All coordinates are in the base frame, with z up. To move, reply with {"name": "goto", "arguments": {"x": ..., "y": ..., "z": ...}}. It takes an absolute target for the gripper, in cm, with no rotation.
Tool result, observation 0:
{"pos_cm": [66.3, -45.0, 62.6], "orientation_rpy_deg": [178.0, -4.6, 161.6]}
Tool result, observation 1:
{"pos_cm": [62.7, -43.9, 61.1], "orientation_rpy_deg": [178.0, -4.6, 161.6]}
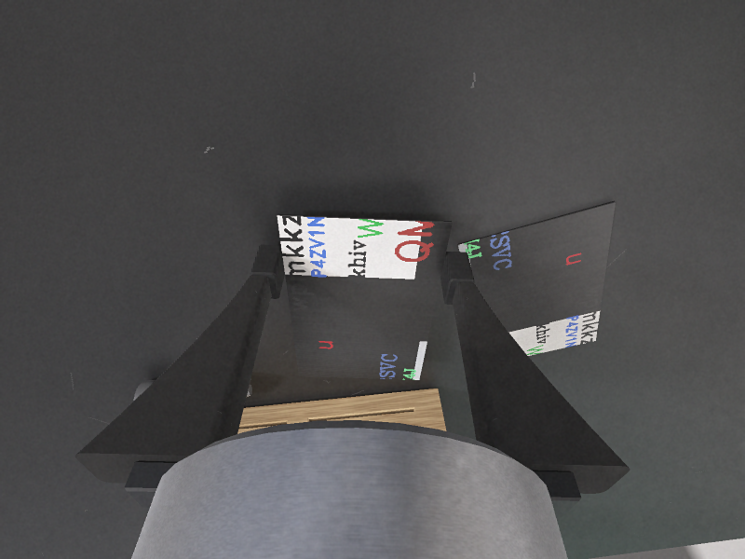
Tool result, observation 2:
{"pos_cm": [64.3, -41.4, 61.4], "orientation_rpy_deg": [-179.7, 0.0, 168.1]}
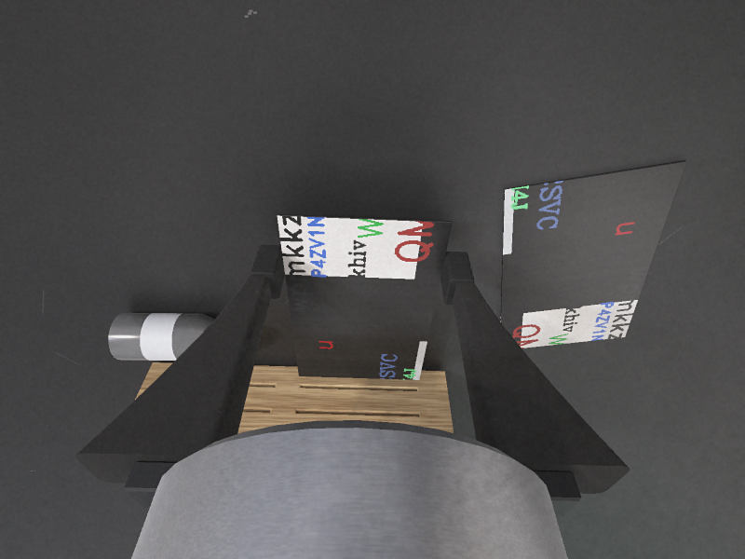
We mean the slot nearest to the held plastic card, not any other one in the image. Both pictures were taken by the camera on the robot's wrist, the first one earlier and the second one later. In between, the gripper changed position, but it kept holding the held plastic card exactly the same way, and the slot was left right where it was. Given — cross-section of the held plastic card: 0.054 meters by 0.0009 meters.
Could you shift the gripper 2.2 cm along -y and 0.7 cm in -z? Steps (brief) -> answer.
Now at [64.3, -41.4, 61.4]
Move by [0.0, -2.2, -0.7]
x: 64.3 + 0.0 = 64.3
y: -41.4 - 2.2 = -43.6
z: 61.4 - 0.7 = 60.7
=> {"name": "goto", "arguments": {"x": 64.3, "y": -43.6, "z": 60.7}}
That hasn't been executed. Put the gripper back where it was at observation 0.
{"name": "goto", "arguments": {"x": 66.3, "y": -45.0, "z": 62.6}}
